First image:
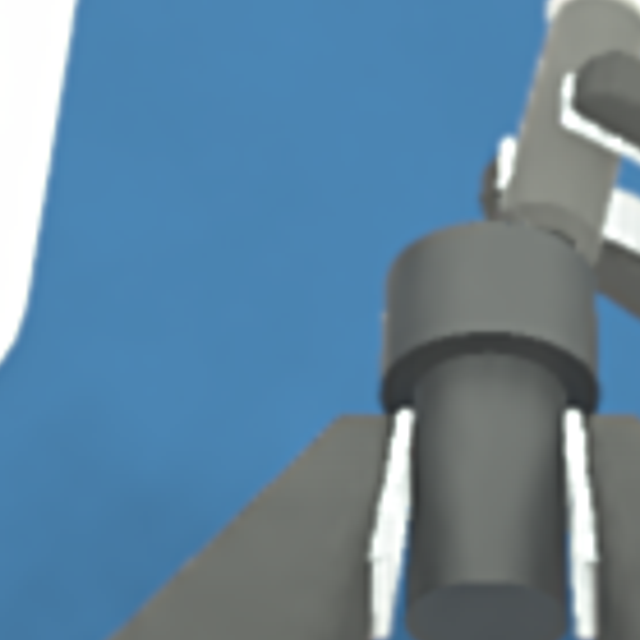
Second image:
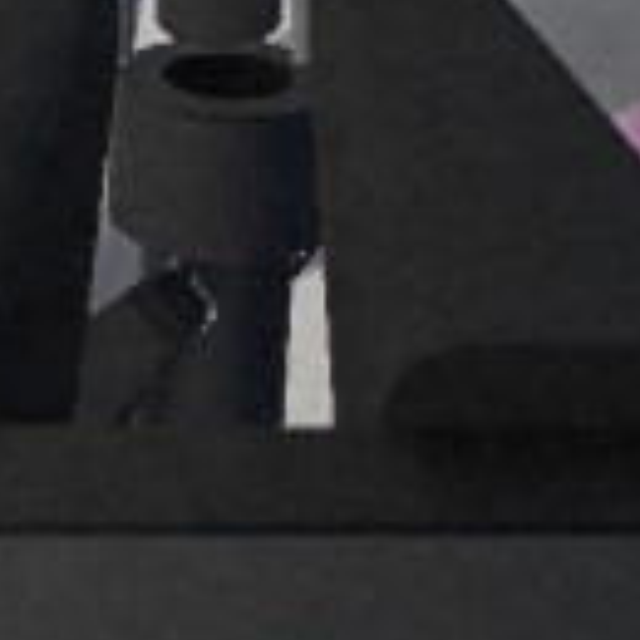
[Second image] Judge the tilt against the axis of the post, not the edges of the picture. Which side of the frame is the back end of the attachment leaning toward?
Left
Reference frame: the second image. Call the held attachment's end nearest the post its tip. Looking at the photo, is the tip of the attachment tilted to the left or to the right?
To the right.
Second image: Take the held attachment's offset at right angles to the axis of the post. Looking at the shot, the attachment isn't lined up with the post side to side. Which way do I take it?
Left
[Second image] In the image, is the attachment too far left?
No
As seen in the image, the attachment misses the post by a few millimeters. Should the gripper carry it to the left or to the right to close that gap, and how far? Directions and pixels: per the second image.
To the left, 1 mm
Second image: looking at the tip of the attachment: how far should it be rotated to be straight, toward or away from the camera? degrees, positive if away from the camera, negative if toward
-11°
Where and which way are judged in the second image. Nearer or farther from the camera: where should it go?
nearer
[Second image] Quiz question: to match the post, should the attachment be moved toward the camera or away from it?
Toward it
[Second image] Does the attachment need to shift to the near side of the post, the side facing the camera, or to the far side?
near
